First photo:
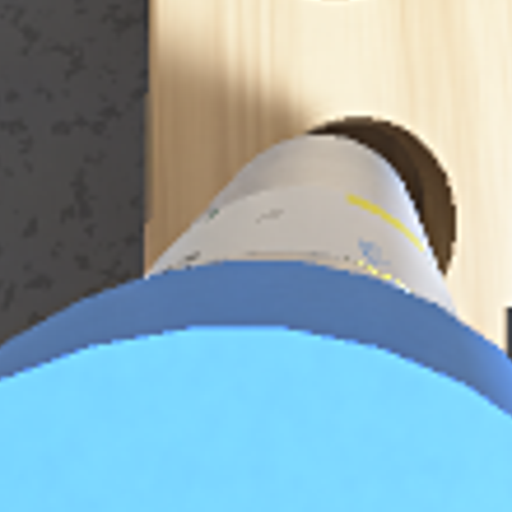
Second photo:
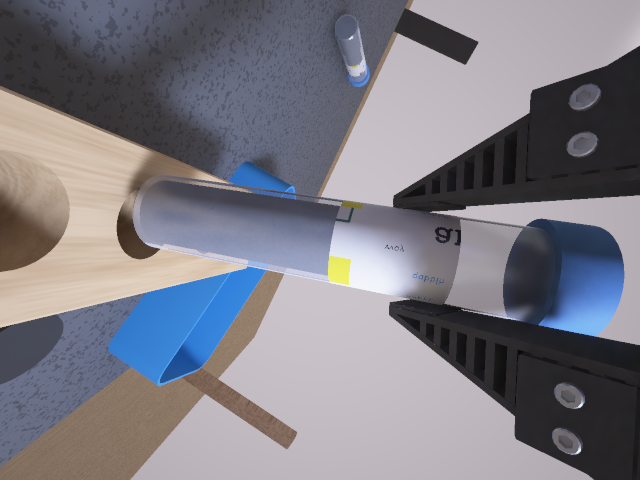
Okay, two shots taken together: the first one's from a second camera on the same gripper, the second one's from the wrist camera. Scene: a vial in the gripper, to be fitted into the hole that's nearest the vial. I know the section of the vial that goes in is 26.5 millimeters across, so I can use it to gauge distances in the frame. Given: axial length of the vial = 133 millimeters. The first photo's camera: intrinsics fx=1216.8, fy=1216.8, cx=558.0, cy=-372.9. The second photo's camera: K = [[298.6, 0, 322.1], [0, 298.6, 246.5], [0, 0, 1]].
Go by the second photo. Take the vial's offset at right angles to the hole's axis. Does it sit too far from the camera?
No.

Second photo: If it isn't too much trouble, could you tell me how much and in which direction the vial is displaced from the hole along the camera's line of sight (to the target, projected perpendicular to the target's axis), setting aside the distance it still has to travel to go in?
2 mm toward the camera

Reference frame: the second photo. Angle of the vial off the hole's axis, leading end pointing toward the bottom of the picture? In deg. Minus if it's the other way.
1.0

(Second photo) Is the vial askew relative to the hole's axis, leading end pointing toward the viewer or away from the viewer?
away

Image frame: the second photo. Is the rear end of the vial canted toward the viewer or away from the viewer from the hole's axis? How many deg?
3.6° toward

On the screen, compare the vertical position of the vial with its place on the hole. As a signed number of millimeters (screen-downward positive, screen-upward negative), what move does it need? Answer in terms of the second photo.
+5 mm

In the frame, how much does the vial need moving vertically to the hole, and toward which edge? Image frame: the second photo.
5 mm, toward the bottom edge
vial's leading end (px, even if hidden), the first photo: [312, 246]
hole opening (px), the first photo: [353, 228]
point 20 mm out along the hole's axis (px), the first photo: [357, 239]
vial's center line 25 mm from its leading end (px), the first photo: [306, 281]
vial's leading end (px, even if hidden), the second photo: [160, 211]
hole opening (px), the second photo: [147, 223]
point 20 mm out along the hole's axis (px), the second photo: [197, 233]
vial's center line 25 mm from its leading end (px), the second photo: [222, 221]
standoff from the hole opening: 5 mm
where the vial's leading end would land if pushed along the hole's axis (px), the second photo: [147, 208]
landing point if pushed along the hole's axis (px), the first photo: [312, 243]
